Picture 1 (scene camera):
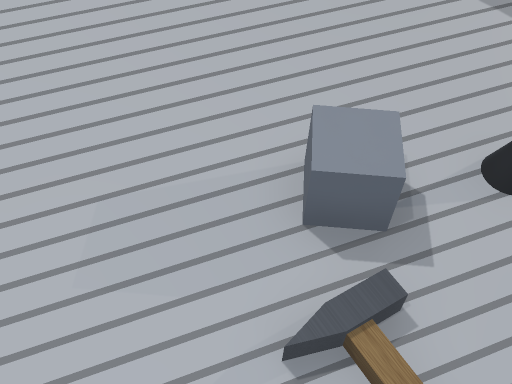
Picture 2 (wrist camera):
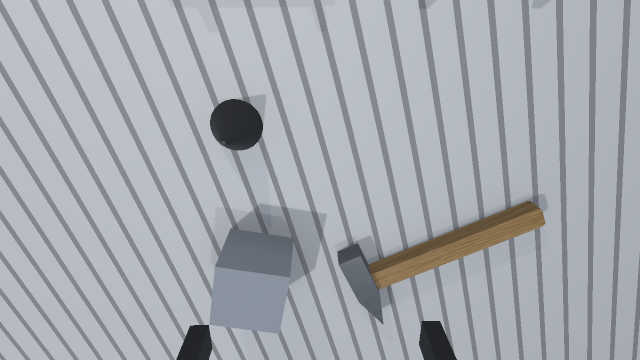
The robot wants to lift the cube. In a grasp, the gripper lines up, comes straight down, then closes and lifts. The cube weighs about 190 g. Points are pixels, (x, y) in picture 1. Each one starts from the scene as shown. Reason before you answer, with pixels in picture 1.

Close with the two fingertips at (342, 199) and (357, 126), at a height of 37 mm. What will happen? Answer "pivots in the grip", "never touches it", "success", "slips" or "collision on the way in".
Way in: clear.
The fingers overlap it by 23 mm from their tips.
Width at the pads: 61 mm
Once gripped, the pads press on it about 10° from head-on.
Weight: about 190 g
Center of mass: (350, 168), 1 mm horizontally from the middle of where it's gripped
The pads can hold that.
Answer: success

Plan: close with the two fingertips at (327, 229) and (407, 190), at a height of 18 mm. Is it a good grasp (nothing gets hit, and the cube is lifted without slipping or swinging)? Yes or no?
Way in: clear.
The fingers overlap it by 42 mm from their tips.
They meet a corner or a slope.
That's too steep for friction to hold.
Answer: No
